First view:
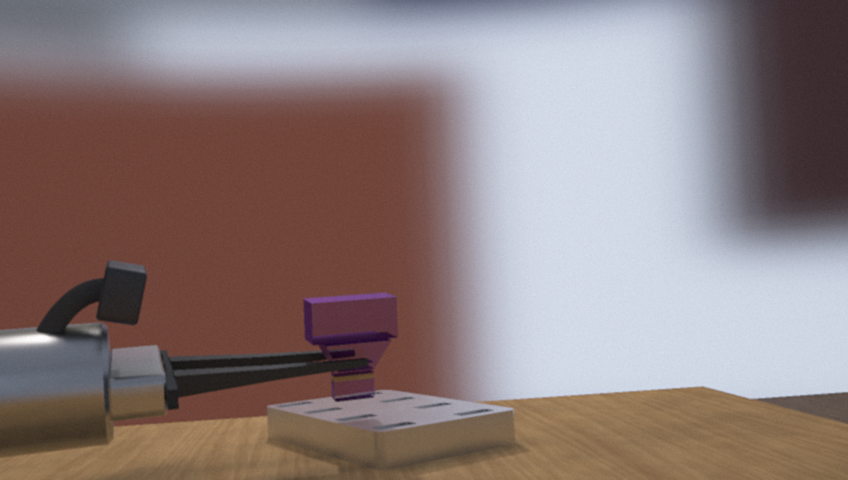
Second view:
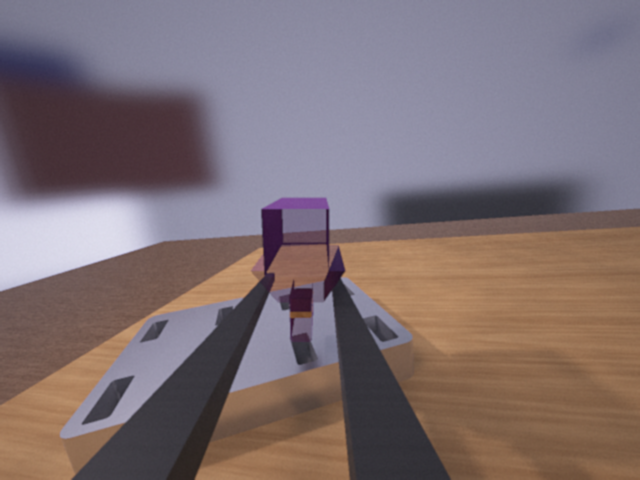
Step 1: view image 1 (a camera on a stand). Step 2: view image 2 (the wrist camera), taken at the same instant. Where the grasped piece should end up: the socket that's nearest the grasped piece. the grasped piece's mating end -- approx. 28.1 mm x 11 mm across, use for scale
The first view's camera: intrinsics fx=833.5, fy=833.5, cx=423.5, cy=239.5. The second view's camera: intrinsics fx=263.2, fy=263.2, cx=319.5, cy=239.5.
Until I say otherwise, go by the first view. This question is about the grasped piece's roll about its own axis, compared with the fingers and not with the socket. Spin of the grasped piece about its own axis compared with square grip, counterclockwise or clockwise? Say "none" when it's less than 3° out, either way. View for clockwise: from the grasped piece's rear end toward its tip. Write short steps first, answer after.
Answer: Across its tip, its midline runs from x=334, y=400 to x=372, y=395
Square in the fingers, that would run from x=334, y=400 to x=372, y=395
So it's rolled about 0°
Answer: none

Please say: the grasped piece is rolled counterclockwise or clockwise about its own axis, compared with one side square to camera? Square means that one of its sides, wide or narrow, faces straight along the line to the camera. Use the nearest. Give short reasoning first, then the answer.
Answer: Across its tip, its midline runs from x=334, y=400 to x=372, y=395
Square to the camera, that would run from x=333, y=399 to x=373, y=397
So it's rolled about 14° counterclockwise
Answer: counterclockwise

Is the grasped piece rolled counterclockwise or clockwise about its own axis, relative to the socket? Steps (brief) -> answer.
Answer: Across its tip, its midline runs from x=334, y=400 to x=372, y=395
Matched to the socket, that would run from x=336, y=401 to x=370, y=394
So it's rolled about 15° clockwise
Answer: clockwise

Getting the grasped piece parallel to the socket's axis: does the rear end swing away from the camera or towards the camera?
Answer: away

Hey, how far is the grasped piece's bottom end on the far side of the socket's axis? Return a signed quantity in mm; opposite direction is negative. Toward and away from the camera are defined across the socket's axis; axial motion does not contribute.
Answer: -2.2

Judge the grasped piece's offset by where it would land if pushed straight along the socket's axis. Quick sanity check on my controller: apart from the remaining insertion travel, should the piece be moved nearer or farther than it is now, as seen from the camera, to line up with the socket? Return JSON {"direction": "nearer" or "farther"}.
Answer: {"direction": "farther"}
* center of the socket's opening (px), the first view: x=356, y=417
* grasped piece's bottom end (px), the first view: x=353, y=398
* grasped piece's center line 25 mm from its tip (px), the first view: x=352, y=361
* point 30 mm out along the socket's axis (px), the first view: x=354, y=373
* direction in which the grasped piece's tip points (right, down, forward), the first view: [0.03, 1.00, 0.06]
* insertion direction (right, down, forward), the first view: [0.05, 1.00, -0.05]
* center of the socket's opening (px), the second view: x=302, y=347
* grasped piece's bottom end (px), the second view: x=302, y=327
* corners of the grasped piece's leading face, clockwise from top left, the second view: x=295, y=314, x=312, y=314, x=311, y=342, x=290, y=342
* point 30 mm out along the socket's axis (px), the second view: x=295, y=298
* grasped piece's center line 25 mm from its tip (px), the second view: x=302, y=284
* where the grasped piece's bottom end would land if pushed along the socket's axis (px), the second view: x=305, y=348
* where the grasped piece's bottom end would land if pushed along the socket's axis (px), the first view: x=354, y=418

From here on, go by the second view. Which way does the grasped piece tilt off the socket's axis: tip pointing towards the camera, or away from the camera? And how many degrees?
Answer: 2° away

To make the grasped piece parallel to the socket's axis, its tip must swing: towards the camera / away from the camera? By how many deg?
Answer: 2° towards
